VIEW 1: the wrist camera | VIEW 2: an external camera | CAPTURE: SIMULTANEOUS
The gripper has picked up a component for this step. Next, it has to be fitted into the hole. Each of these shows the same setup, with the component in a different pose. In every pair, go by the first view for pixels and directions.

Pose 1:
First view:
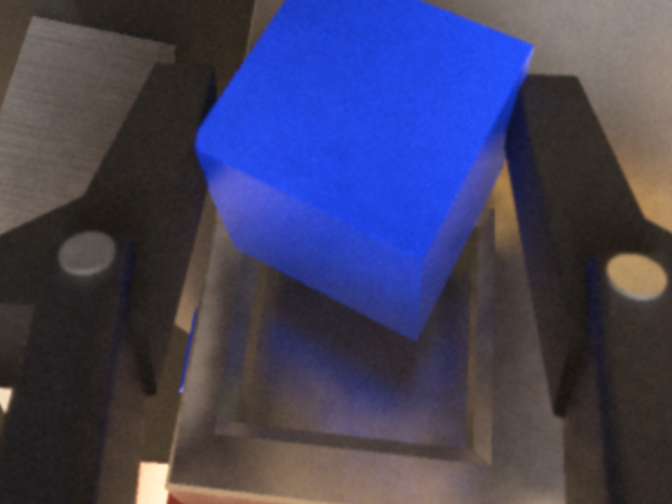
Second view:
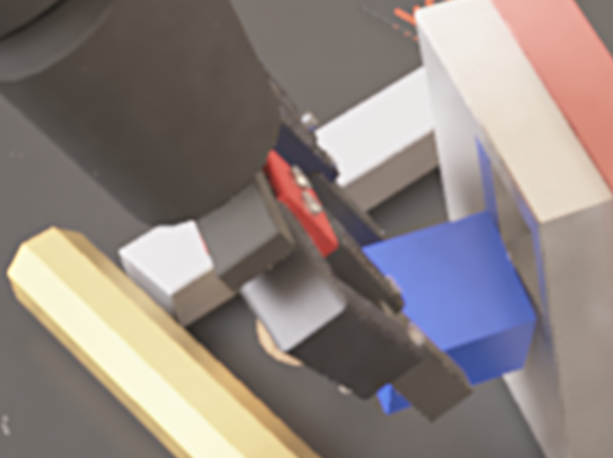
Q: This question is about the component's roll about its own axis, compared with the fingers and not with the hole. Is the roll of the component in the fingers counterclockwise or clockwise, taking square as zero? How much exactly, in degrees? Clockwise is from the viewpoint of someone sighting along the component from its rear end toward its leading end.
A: clockwise, 26°
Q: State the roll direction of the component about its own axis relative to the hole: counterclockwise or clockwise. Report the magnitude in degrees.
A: clockwise, 23°
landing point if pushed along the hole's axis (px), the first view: (370, 216)

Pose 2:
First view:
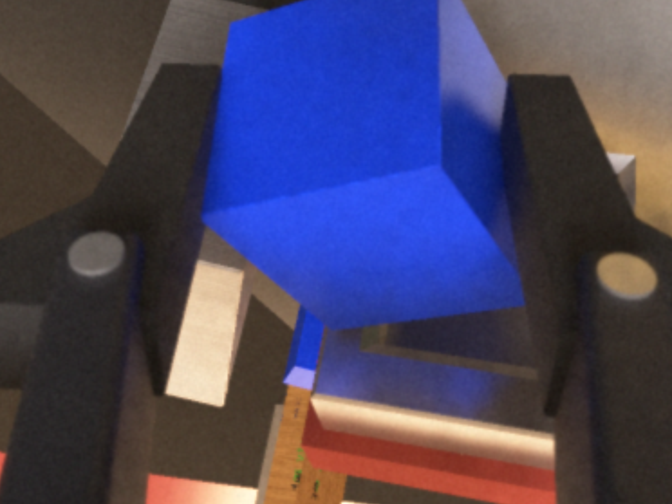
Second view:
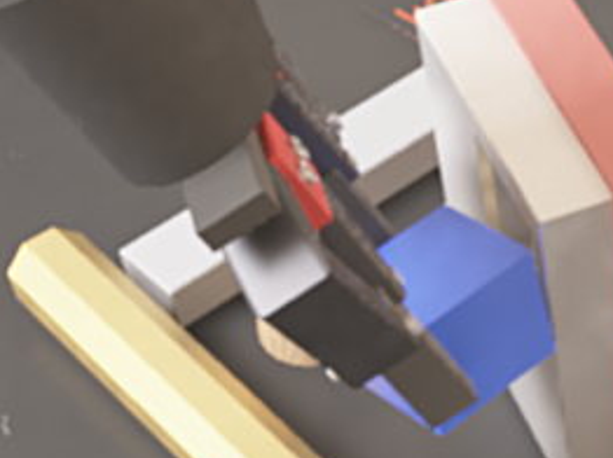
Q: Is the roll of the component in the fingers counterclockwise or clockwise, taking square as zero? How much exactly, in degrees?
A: clockwise, 1°
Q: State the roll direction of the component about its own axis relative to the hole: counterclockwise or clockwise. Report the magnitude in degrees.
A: counterclockwise, 8°
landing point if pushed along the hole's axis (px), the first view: (430, 240)

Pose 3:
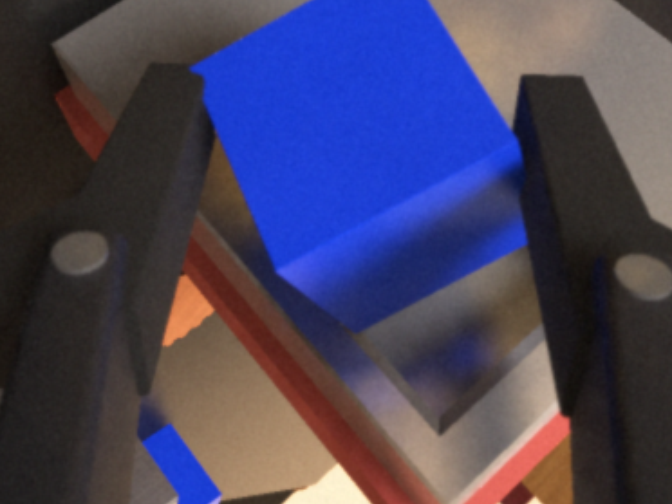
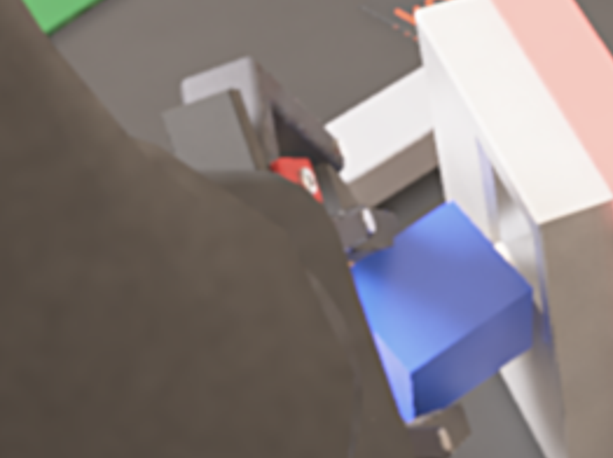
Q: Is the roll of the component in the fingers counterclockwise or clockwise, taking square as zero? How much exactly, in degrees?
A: counterclockwise, 27°
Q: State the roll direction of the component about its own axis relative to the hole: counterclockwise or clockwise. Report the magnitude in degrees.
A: clockwise, 17°
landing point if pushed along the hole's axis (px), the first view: (400, 215)

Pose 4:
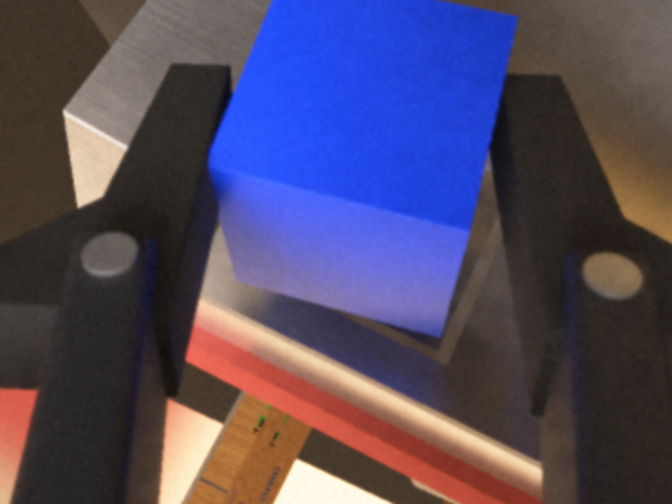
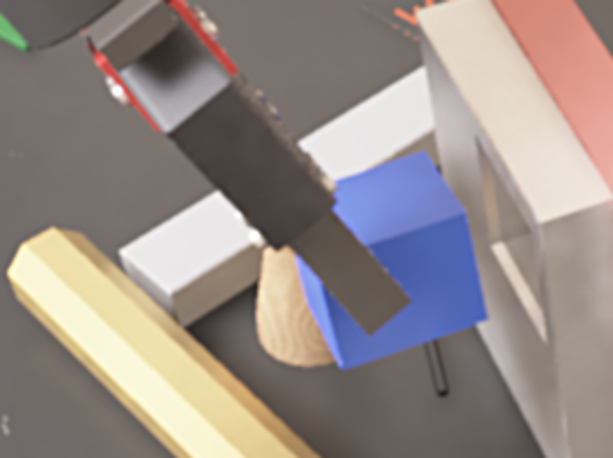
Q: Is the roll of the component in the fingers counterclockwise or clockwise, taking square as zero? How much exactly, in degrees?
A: clockwise, 13°
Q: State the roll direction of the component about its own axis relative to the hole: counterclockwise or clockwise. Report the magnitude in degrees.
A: counterclockwise, 10°
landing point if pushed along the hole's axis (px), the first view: (361, 250)

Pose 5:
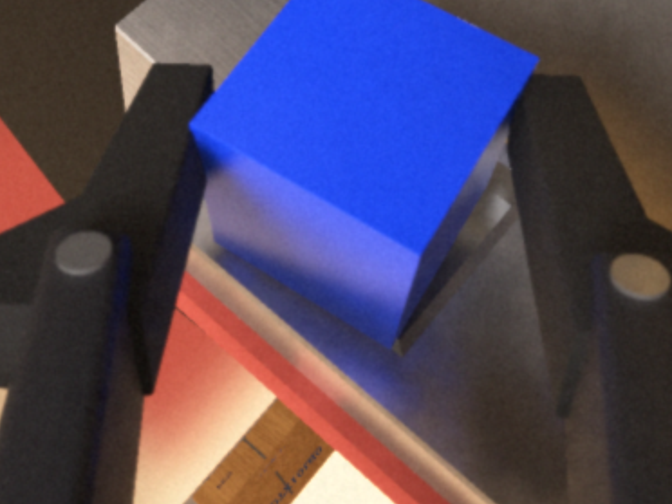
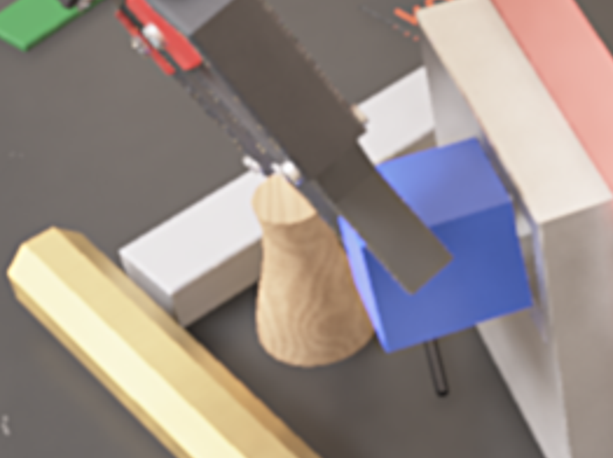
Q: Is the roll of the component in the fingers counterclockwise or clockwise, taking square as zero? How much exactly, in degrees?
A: clockwise, 29°
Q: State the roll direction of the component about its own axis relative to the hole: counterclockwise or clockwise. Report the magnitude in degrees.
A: counterclockwise, 9°
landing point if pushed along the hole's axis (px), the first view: (353, 216)
